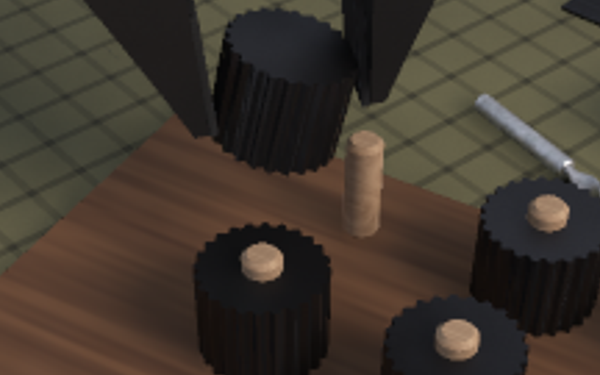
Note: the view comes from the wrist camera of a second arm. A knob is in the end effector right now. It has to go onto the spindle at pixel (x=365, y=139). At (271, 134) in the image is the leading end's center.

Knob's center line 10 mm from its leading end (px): (283, 88)
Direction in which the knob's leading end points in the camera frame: [-0.23, 0.63, 0.74]

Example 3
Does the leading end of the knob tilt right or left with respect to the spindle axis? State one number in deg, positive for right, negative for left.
-12.5

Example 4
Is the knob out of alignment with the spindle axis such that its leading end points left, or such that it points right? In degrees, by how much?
12.5 degrees left
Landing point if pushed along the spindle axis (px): (272, 152)
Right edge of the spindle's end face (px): (379, 139)
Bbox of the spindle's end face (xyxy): [351, 131, 379, 147]

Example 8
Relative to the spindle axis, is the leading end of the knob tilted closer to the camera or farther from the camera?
Closer

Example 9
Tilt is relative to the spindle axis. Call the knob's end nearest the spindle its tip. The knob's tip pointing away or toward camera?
toward

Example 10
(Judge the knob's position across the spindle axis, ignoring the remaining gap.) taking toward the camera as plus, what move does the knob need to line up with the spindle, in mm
-4.7 mm

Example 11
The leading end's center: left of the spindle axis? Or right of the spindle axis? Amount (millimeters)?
17.9 mm left

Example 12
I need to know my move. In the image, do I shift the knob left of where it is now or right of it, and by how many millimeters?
Right of it, 17.9 mm
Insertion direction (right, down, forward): [-0.01, 0.61, 0.79]
